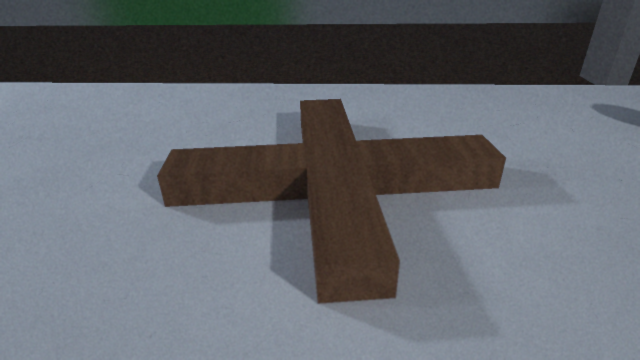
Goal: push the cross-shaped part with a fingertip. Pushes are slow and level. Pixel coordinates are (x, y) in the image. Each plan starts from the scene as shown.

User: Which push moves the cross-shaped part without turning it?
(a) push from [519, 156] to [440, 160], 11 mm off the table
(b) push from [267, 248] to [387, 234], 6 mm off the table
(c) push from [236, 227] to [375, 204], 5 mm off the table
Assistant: (a)
